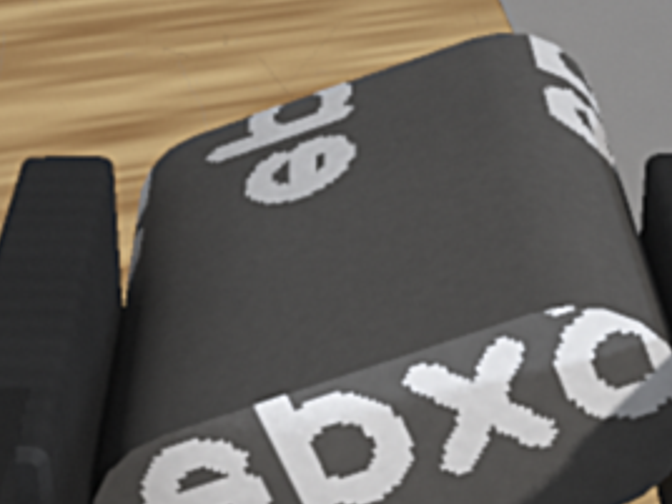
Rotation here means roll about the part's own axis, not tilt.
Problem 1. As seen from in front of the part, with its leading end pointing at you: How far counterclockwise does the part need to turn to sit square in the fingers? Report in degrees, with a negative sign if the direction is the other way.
21
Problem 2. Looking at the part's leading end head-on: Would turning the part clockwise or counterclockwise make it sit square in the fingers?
Counterclockwise
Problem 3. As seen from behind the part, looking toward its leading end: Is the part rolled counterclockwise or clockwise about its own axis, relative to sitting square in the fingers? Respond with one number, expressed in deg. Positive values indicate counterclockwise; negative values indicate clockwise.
21
